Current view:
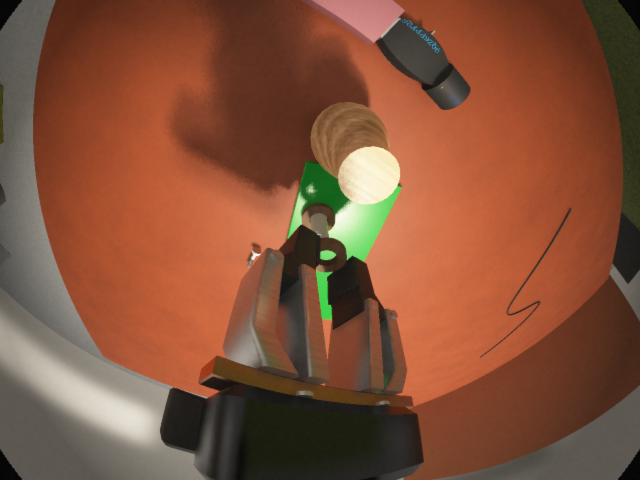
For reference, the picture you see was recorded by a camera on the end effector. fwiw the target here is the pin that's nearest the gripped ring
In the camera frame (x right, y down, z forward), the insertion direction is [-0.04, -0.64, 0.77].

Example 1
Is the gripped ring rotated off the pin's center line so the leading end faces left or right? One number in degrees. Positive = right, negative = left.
3
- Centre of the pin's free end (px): (319, 239)
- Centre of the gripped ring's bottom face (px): (326, 252)
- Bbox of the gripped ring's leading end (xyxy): [306, 236, 346, 266]
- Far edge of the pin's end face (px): (320, 244)
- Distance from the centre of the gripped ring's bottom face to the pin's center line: 3.0 mm
